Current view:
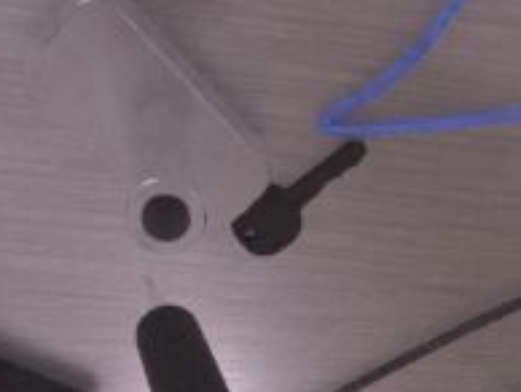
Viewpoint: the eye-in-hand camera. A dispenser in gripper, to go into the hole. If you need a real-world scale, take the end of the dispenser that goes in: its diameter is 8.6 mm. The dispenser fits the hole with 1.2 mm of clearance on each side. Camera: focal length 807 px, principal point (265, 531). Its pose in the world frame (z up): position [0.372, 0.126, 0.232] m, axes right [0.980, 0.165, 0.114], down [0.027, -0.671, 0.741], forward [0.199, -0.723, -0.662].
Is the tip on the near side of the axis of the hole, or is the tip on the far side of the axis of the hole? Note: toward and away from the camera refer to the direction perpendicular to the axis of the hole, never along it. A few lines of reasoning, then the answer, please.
Tip at (146, 278), hole at (165, 218)
Gap along the axis ≈ 5.0 mm
Pushed straight in, it lands at (145, 266)
Its miss has a component of 48.3 px to the far side
Scale that way ≈ 4.15 px/mm
Offset = 48.3 / 4.15 = 11.6 mm
Answer: far side
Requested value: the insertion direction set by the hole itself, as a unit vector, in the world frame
[0.00, 0.00, -1.00]
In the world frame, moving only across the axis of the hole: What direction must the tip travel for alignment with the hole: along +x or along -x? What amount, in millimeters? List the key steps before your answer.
Move right ≈ 5.0 mm, along [0.99, 0.11, 0.00]
Move to the far side ≈ -11.6 mm, along [0.11, -0.99, 0.00]
x: 5.0 × 0.99 + -11.6 × 0.11 = 3.7 mm
Answer: 3.7 mm +x
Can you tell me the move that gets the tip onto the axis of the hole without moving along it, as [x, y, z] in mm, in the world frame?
[3.7, 12.1, 0.0]
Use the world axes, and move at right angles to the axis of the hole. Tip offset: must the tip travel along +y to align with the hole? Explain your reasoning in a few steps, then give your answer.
Move right ≈ 5.0 mm, along [0.99, 0.11, 0.00]
Move to the far side ≈ -11.6 mm, along [0.11, -0.99, 0.00]
y: 5.0 × 0.11 + -11.6 × -0.99 = 12.0 mm
Answer: yes
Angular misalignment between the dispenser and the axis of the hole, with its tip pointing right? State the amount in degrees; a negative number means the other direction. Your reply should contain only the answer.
-8
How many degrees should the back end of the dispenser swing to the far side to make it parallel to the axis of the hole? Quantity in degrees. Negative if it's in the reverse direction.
10
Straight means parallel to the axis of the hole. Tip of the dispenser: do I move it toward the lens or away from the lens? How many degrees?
Toward the lens, 10°
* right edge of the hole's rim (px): (190, 218)
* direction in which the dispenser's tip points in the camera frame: [-0.25, -0.60, 0.76]
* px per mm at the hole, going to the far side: 4.3
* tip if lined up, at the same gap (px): (166, 229)
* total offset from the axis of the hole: 12.7 mm
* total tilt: 12 degrees
